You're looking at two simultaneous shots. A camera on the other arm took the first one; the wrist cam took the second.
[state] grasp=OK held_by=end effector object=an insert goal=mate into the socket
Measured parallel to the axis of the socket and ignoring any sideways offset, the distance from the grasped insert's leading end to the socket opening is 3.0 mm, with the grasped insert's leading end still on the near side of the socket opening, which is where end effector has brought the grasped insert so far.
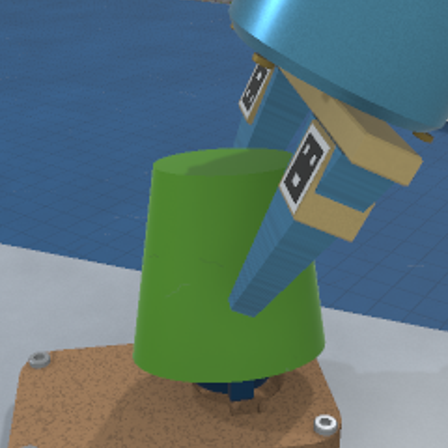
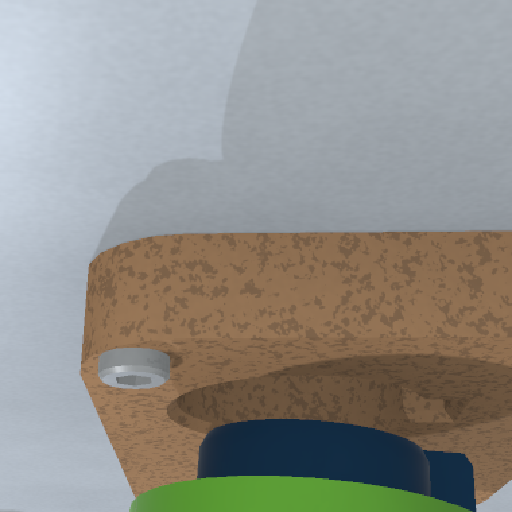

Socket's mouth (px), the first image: [237, 375]
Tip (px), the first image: [230, 371]
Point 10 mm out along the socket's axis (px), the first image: [238, 346]
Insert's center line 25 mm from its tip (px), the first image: [229, 292]
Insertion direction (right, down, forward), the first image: [0.01, 0.85, 0.52]
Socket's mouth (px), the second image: [295, 411]
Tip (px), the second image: [313, 448]
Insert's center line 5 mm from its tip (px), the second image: [312, 500]
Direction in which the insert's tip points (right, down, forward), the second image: [0.09, -0.81, 0.59]
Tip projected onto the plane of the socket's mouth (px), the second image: [311, 417]
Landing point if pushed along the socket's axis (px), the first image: [230, 379]
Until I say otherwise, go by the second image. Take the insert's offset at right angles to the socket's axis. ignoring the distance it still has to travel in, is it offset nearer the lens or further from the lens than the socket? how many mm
further from the lens, 2.6 mm
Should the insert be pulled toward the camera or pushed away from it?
pulled
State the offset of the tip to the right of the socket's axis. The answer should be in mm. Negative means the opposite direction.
1.6
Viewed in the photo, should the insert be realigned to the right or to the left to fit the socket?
Left
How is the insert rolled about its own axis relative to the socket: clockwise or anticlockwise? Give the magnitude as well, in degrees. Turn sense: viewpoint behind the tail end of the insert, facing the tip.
3 degrees anticlockwise
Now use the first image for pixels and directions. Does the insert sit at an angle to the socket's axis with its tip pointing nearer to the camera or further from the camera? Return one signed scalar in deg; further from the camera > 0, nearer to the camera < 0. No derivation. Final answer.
-5
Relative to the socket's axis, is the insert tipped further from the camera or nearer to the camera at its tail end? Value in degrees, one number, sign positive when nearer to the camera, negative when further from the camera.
-5
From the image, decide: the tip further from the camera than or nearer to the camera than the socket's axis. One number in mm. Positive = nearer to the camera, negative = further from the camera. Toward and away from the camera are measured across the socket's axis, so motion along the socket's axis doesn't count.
2.2
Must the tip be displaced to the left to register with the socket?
No
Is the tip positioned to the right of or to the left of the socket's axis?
Left
